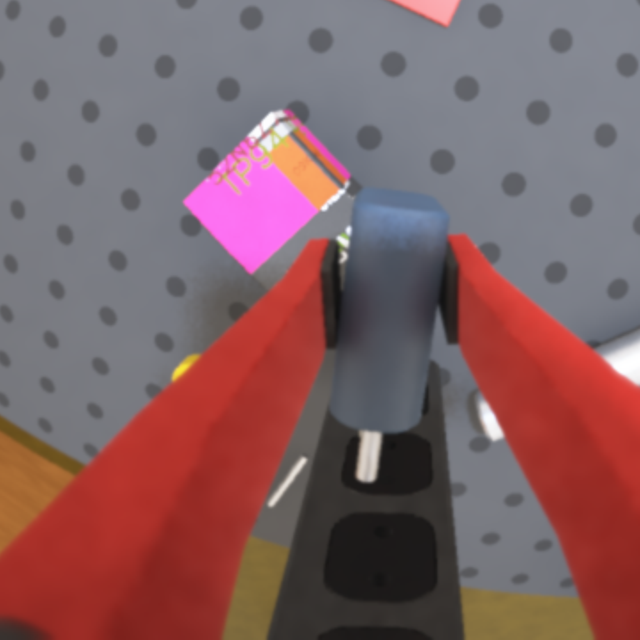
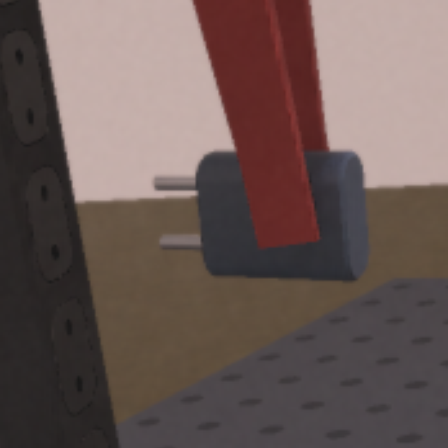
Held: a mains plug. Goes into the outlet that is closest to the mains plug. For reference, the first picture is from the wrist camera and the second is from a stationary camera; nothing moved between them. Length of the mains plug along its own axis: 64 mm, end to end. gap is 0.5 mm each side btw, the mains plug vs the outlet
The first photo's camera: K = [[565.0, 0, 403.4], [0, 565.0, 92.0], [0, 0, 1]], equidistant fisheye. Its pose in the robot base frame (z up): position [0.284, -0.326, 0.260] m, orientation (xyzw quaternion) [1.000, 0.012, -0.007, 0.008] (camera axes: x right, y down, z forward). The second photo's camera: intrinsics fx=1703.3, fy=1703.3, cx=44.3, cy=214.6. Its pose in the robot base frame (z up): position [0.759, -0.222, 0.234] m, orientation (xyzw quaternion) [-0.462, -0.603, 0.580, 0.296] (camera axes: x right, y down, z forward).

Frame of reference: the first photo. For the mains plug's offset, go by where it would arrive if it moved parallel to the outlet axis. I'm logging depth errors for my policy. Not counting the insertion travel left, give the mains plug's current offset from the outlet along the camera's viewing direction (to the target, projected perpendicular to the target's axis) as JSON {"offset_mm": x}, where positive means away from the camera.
{"offset_mm": 1.2}
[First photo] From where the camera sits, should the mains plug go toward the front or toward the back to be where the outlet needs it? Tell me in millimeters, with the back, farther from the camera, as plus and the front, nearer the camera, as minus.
-1.2 mm
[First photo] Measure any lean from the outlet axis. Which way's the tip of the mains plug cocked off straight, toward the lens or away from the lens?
Toward
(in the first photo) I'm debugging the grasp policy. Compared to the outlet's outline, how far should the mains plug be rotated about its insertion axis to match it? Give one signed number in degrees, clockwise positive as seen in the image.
3°
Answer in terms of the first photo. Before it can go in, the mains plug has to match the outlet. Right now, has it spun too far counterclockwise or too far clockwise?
counterclockwise
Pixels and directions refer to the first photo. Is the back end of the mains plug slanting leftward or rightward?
It slants rightward.
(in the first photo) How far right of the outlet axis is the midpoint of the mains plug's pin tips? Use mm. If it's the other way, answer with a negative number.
-2.9
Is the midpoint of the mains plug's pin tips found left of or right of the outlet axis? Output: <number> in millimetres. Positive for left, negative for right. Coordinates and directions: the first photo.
2.9
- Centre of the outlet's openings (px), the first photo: (381, 554)
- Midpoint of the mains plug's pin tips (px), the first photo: (366, 456)
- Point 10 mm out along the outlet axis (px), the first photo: (380, 530)
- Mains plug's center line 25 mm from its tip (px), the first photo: (378, 366)
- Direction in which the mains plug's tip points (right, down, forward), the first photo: [-0.13, 0.99, -0.08]
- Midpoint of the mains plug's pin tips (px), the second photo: (158, 212)
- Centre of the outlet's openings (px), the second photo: (49, 223)
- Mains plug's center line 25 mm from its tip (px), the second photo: (233, 214)
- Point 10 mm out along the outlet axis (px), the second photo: (79, 220)
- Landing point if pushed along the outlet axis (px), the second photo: (54, 224)
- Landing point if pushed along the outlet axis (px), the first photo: (370, 551)
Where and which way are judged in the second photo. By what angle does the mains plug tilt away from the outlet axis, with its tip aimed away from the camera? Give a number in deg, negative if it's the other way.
6
